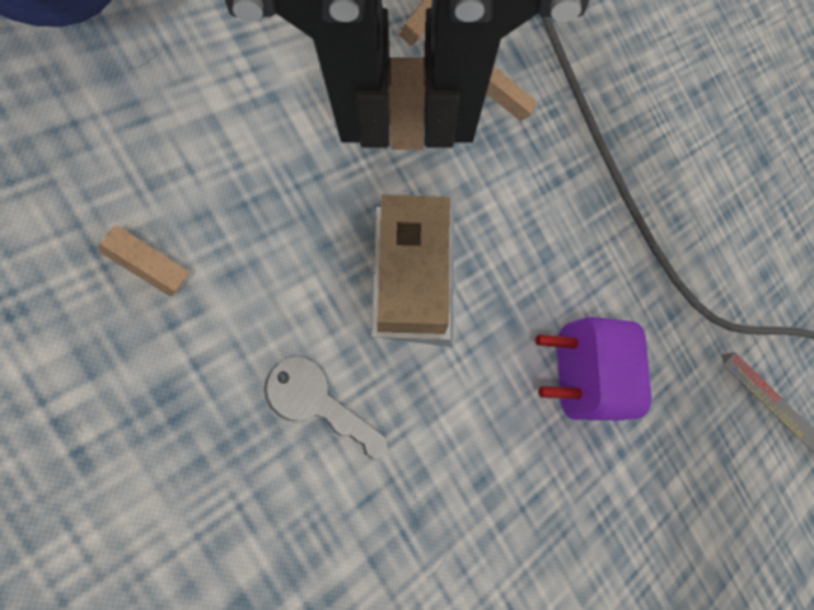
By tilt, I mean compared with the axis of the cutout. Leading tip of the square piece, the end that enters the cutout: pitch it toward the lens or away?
Away

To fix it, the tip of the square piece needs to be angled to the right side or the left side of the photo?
It needs to be angled to the left side.

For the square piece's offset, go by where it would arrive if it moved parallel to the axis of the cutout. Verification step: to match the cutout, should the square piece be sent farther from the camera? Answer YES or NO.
YES

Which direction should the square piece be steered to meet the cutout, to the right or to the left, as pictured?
It should be steered to the right.

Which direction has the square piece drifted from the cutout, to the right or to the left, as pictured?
It has drifted to the left.

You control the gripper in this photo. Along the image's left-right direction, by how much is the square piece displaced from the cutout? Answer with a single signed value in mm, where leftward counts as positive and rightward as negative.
+3.1 mm
